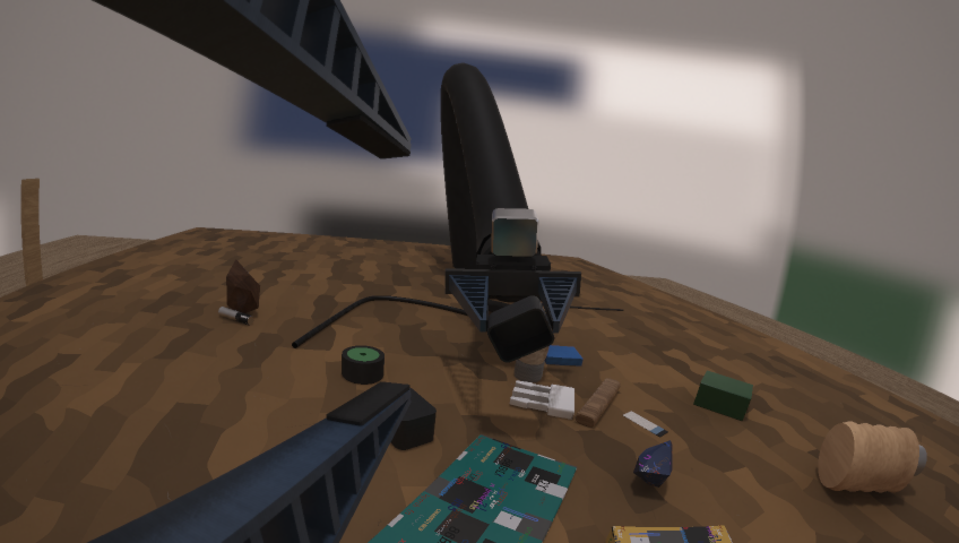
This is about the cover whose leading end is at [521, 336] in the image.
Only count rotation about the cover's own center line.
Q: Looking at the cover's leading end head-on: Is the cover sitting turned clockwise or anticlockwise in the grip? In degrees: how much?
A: 26.5° anticlockwise
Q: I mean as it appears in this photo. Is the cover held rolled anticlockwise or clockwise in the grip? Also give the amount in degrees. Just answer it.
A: 26.5° anticlockwise
